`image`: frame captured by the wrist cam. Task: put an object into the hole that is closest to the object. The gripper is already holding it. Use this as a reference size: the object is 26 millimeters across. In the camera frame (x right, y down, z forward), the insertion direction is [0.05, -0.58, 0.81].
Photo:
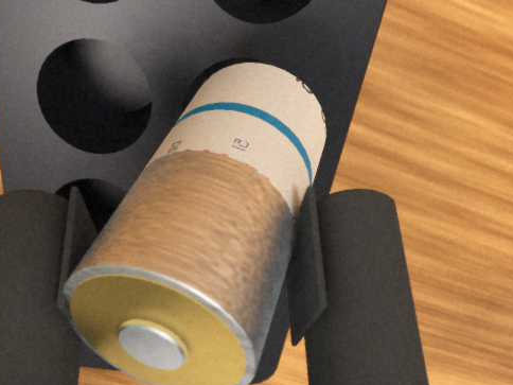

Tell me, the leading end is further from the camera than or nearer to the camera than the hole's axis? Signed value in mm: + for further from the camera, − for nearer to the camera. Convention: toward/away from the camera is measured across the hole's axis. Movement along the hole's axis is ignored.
-7.3
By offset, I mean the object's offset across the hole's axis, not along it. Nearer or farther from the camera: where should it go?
farther
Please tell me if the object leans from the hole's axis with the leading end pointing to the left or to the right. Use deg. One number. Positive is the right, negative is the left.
18
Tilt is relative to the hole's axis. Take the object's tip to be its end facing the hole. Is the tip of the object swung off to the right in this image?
Yes.
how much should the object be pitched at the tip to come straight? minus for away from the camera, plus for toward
-9°
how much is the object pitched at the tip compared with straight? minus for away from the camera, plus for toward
+9°
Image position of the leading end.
[256, 128]
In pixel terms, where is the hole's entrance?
[238, 117]
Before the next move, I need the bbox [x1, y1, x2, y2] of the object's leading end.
[192, 62, 326, 184]
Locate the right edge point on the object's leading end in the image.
[326, 132]
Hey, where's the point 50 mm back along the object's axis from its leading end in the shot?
[154, 340]
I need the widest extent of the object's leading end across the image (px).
137 px
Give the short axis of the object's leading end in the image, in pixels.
118 px
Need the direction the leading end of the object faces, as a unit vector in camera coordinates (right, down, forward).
[0.33, -0.69, 0.64]
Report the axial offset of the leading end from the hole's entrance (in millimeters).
27.2 mm
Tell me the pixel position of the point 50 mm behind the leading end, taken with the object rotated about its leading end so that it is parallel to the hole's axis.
[279, 302]
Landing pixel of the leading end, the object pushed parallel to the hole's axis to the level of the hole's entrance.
[250, 85]
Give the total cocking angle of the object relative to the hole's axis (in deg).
20°
